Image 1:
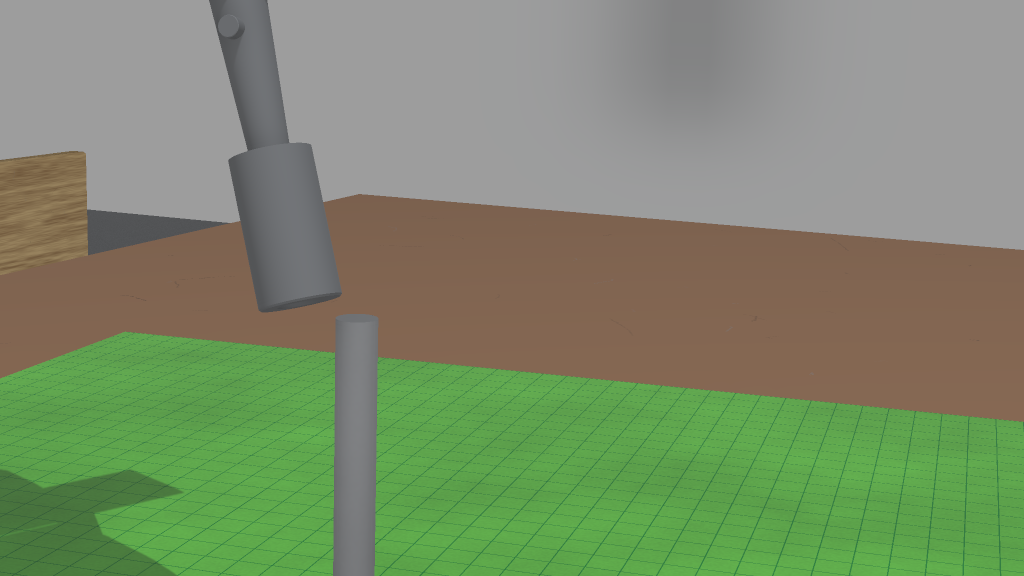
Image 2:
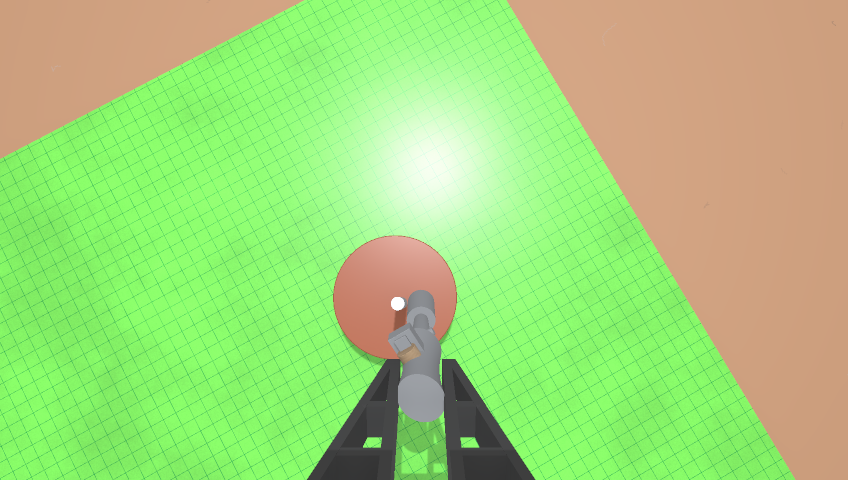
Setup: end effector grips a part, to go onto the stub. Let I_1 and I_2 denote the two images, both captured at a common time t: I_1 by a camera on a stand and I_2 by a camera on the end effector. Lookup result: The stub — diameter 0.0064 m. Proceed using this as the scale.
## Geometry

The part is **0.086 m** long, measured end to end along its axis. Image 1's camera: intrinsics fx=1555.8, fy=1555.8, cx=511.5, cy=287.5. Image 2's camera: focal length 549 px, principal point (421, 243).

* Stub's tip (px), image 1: (357, 318)
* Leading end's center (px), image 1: (300, 303)
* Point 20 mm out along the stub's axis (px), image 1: (358, 184)
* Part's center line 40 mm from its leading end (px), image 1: (245, 35)
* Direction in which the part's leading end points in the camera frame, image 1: [0.21, 0.98, -0.06]
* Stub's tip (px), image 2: (397, 303)
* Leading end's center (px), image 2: (421, 302)
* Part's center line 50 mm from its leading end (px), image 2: (421, 348)
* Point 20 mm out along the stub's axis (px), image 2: (395, 303)
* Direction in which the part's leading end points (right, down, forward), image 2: [0.00, -0.24, 0.97]
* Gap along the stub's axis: 4 mm
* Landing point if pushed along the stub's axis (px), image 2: (421, 302)
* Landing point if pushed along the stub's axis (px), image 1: (300, 328)

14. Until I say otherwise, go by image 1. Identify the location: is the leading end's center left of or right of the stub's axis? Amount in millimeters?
Left, 8 mm

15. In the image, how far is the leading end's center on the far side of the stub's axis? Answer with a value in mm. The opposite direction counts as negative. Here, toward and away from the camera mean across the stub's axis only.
-7

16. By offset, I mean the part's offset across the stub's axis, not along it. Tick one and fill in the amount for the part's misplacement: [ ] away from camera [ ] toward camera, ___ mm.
Toward camera, 7 mm

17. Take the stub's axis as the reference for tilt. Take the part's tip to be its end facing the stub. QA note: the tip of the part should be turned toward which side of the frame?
Left

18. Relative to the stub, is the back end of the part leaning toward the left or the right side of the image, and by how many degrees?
Toward the left side, 12 degrees

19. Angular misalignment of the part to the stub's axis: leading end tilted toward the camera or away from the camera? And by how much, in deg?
Toward, 16°

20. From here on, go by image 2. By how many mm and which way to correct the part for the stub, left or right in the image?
11 mm left

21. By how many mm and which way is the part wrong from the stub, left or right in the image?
11 mm right
